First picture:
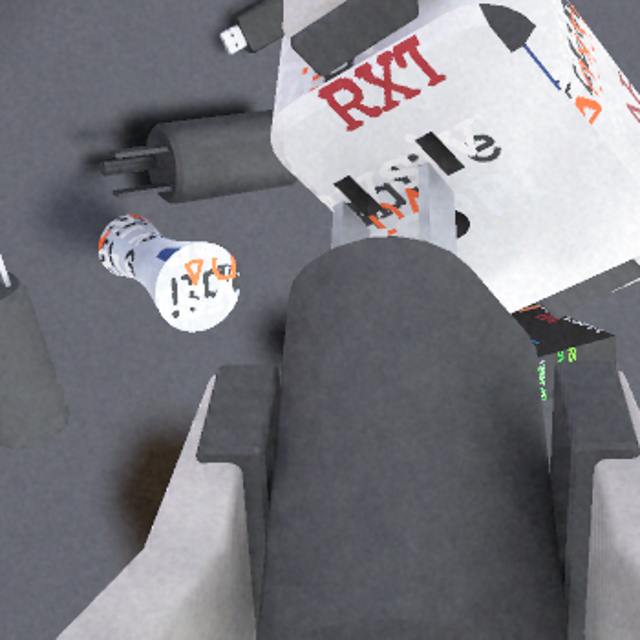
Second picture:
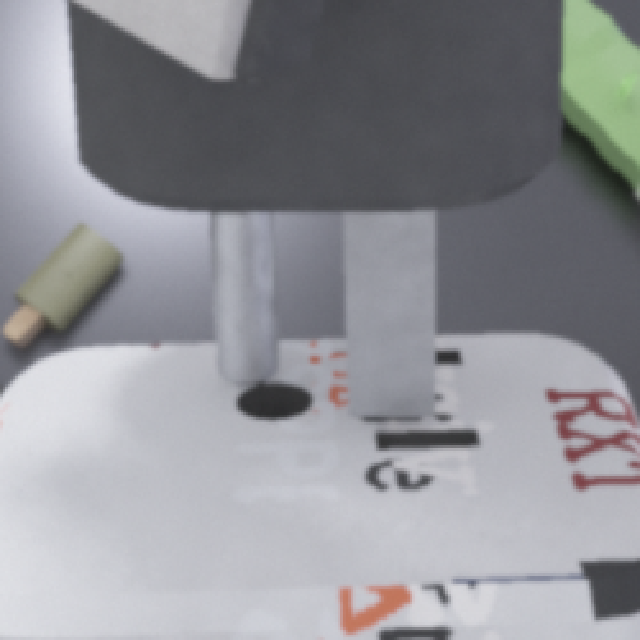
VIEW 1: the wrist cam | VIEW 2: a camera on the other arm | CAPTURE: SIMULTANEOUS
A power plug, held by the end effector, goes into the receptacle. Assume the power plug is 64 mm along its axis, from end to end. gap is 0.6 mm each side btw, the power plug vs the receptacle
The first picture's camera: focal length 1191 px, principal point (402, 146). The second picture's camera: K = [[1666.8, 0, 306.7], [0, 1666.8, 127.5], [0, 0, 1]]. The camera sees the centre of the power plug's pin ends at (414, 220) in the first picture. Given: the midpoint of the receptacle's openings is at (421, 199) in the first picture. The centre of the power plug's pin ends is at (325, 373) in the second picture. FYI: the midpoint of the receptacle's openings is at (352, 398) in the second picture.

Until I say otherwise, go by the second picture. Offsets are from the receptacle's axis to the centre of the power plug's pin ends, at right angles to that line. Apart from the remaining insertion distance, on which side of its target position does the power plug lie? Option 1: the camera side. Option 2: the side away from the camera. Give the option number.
2
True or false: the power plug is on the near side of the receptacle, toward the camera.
False
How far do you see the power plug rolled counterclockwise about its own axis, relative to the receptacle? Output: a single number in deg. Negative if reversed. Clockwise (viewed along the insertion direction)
-4
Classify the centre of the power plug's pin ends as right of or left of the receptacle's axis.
Left
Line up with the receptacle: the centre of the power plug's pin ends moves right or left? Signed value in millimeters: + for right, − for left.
2.0
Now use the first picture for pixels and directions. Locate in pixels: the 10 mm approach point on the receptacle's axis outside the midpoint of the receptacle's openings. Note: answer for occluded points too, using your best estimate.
(423, 256)
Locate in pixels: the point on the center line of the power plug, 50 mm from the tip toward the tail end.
(419, 581)
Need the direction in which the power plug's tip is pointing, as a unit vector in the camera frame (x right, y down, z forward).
[0.00, -0.67, 0.75]
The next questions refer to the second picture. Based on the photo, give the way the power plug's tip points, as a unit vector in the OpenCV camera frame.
[0.03, 0.94, 0.33]
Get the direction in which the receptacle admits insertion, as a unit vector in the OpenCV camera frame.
[0.03, 0.94, 0.33]
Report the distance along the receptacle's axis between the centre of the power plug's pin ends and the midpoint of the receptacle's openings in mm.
0.9 mm
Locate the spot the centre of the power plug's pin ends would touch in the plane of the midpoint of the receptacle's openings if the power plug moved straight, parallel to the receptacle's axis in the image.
(325, 383)
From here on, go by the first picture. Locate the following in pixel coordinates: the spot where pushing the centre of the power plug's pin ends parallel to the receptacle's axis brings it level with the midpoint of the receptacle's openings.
(414, 216)
